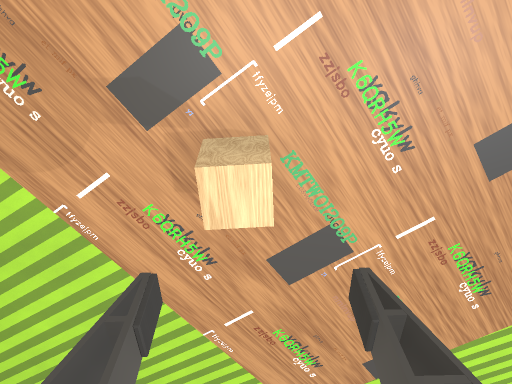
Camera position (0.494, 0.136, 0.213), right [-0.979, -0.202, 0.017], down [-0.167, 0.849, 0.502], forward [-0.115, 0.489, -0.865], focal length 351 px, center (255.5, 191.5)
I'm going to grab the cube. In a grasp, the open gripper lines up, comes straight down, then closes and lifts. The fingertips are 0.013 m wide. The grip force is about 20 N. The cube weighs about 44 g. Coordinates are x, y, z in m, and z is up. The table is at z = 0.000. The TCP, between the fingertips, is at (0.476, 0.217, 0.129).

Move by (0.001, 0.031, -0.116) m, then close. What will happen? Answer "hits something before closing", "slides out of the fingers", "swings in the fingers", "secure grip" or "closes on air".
secure grip

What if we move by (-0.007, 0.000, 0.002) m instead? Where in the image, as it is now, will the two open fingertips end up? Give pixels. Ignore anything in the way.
(181, 294) and (373, 290)

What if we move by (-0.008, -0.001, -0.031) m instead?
(197, 232) and (350, 228)

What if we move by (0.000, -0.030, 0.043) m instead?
(118, 344) and (468, 336)

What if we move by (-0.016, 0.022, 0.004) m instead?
(198, 346) and (374, 342)
